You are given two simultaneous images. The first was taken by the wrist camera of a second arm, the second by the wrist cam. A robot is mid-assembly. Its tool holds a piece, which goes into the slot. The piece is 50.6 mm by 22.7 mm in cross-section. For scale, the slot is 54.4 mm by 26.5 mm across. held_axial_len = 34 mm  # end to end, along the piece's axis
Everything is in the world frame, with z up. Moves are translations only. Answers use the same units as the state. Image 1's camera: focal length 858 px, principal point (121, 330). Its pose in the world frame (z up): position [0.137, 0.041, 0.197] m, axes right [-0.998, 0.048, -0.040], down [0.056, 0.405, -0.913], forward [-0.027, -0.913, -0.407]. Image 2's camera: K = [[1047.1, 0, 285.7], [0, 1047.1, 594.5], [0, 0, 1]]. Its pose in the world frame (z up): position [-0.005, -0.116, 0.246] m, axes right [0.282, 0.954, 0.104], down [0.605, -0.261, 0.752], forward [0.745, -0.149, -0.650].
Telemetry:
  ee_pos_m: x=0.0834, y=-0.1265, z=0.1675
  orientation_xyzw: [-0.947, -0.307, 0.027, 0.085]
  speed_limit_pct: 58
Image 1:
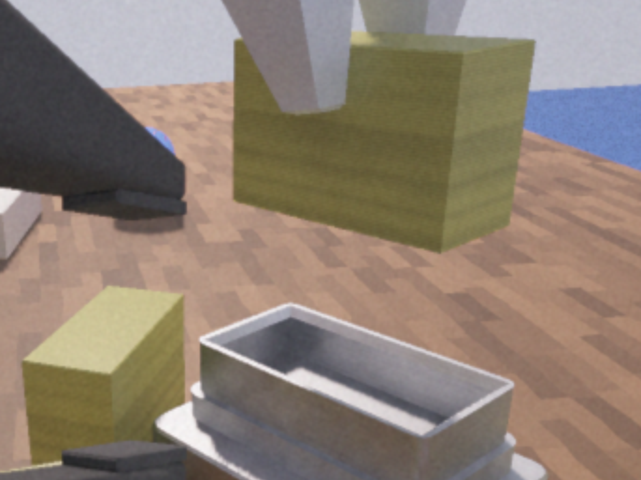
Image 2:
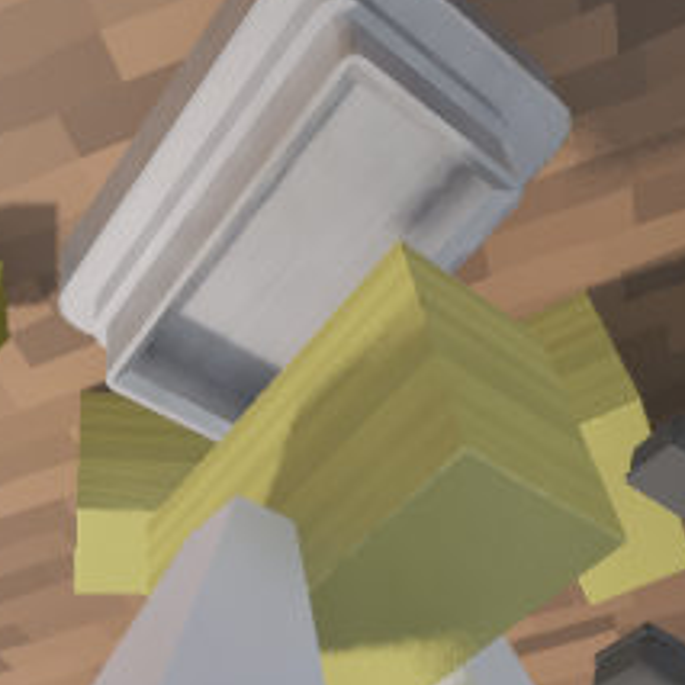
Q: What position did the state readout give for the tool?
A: x=0.0834, y=-0.1265, z=0.1675
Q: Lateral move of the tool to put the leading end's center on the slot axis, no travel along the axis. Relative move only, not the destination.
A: x=0.0009, y=0.0001, z=0.0000
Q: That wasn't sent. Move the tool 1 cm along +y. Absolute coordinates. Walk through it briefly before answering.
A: Now at x=0.0834, y=-0.1265, z=0.1675
Move by x=0.0000, y=0.0100, z=0.0000
x: 0.0834 + 0.0000 = 0.0834
y: -0.1265 + 0.0100 = -0.1165
z: 0.1675 + 0.0000 = 0.1675
=> x=0.0834, y=-0.1165, z=0.1675
